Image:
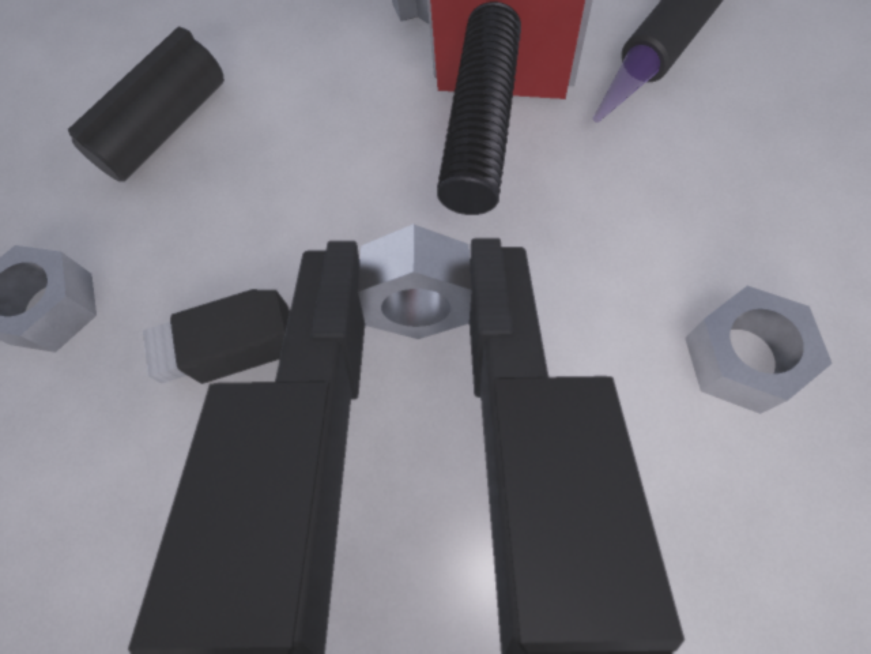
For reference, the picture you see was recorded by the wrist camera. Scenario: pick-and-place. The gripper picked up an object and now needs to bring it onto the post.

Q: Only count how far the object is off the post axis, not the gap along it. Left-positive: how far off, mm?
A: 9.7 mm
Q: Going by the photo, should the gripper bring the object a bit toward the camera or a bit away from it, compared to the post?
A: A bit toward the camera, 9.1 mm.
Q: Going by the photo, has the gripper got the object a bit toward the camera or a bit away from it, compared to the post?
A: A bit away from the camera, 9.1 mm.
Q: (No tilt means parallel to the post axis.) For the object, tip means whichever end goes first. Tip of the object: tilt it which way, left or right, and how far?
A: 9° to the right
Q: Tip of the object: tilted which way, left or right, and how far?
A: 9° to the left
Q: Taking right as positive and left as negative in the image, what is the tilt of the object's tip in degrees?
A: -9°
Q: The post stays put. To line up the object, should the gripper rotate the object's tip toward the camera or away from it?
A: Rotate the tip 10° toward the camera.
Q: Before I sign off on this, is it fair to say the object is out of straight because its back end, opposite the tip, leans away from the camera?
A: No
